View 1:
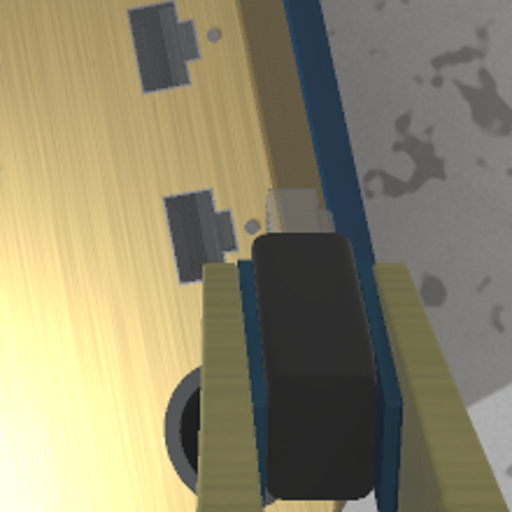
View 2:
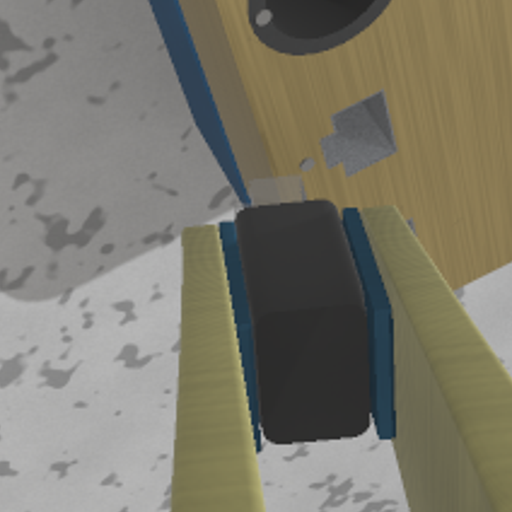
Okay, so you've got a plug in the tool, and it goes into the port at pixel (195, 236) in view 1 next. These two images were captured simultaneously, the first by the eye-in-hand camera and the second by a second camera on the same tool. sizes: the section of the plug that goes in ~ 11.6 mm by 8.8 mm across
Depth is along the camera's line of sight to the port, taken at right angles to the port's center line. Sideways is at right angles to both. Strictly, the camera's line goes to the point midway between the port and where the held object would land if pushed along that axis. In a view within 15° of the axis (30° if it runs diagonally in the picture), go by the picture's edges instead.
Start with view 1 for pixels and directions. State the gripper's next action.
Swing the plug's rear end 15.7 degrees left and 23.4 degrees up in the image, pivoting on its tip. Twist it 15.2 degrees counterclockwise, as seen from its rear end. Shift the plug 15 mm left and 3 mm down in the image. Then guide it straight in.
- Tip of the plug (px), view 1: x=290, y=225
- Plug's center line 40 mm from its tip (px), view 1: x=319, y=423
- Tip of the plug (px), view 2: x=277, y=217
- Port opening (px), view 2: x=364, y=134
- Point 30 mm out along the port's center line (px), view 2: x=470, y=292
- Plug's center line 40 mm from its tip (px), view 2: x=311, y=365
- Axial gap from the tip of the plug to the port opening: 6 mm
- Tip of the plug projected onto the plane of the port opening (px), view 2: x=259, y=187
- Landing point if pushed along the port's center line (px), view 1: x=299, y=219
